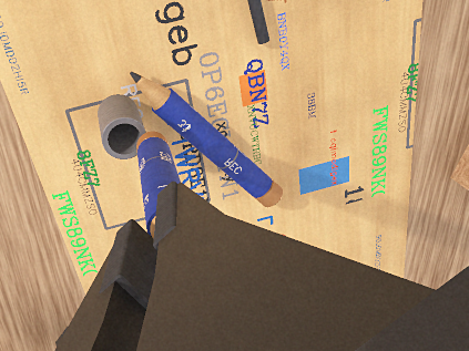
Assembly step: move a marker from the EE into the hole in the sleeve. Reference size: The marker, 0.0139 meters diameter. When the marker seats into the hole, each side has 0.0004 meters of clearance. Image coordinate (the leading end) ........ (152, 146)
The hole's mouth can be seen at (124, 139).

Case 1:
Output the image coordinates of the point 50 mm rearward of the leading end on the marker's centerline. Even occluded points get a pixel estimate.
(161, 185)

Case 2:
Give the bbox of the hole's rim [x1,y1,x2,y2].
[107, 123, 141, 154]

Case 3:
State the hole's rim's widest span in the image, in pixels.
33 px

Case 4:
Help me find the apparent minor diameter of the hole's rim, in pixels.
31 px

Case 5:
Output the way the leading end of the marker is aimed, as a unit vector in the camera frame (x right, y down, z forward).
[-0.10, -0.40, 0.91]

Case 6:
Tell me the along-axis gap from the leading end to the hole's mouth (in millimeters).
2.9 mm

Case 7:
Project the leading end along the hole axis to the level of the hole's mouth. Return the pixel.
(151, 143)

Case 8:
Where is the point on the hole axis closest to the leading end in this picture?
(125, 141)

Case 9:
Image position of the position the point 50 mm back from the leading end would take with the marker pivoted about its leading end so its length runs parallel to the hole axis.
(172, 202)

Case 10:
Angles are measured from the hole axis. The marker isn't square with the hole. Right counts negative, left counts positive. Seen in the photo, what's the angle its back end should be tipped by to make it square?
-2°

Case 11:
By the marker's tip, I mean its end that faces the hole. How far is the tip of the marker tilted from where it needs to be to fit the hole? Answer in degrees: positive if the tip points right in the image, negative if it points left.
+2°

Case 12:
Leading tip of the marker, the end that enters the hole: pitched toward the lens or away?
Away

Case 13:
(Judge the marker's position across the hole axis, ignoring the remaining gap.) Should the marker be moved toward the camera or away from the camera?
toward the camera

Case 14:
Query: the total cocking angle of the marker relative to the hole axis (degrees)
9°
